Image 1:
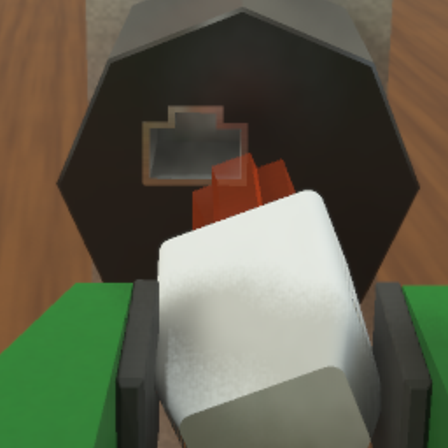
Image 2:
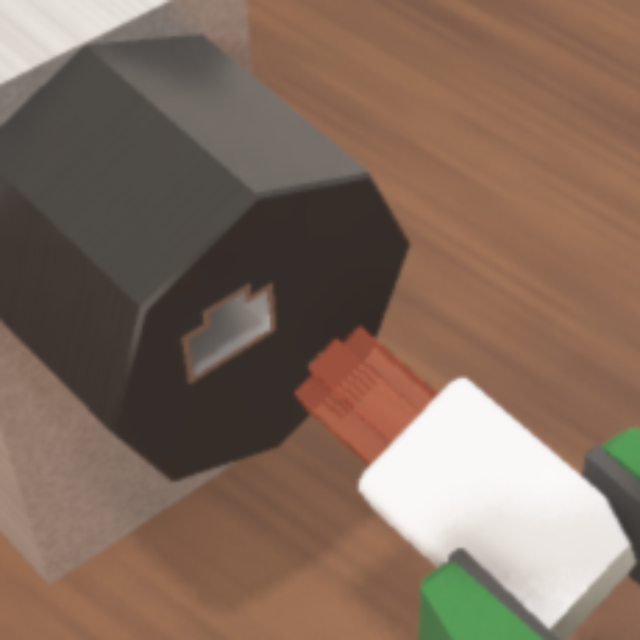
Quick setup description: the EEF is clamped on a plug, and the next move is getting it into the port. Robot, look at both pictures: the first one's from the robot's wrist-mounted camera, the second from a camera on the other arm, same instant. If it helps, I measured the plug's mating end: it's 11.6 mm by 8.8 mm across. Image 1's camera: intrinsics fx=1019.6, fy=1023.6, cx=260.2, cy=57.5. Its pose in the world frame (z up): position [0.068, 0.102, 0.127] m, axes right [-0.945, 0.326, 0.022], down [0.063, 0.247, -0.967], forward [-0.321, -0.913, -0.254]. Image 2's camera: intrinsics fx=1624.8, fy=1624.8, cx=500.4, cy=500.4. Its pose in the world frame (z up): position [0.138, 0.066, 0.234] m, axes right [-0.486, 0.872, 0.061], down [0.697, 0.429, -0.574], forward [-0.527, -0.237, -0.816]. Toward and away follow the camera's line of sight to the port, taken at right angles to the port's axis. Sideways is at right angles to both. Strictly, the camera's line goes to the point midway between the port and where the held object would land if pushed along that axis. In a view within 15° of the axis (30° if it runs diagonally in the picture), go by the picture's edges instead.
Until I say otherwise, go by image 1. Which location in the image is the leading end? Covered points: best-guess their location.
(246, 197)
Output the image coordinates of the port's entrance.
(195, 154)
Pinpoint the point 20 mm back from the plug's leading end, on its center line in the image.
(256, 282)
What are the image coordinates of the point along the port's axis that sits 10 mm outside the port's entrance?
(192, 182)
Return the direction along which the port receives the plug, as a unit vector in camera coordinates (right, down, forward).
[-0.03, -0.25, 0.97]
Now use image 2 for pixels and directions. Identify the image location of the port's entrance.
(230, 333)
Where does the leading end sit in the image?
(333, 368)
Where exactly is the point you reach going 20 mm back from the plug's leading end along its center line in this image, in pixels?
(446, 468)
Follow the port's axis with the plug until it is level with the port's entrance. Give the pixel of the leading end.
(273, 314)
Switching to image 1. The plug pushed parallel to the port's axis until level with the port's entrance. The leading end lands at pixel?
(245, 163)
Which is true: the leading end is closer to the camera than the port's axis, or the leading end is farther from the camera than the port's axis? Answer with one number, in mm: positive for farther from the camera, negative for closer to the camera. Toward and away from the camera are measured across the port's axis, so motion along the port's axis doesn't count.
1.1
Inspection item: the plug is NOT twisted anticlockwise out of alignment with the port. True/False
False
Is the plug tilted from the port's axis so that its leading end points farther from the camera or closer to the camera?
Closer
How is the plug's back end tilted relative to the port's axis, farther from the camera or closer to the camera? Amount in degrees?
3° farther
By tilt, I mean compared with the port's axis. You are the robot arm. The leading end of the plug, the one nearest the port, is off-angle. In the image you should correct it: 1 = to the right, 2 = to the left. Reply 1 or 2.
1
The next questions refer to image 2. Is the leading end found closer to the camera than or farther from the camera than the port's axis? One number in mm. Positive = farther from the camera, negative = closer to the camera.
4.1
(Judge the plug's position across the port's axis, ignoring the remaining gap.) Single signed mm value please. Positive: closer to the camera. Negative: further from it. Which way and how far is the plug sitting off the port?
-4.1
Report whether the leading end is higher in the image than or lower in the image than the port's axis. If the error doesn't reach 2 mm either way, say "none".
Higher
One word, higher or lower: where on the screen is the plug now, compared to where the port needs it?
higher
